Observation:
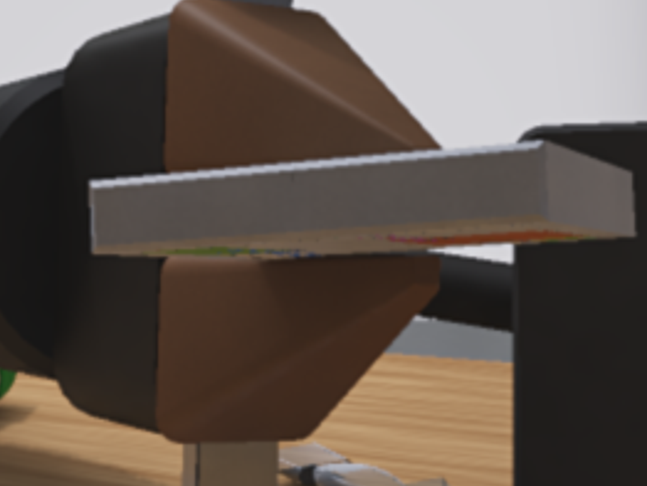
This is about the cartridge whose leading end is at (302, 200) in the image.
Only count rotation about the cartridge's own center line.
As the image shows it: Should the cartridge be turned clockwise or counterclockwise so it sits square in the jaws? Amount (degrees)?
clockwise, 5°
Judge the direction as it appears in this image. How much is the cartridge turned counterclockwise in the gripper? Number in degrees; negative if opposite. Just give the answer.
+5
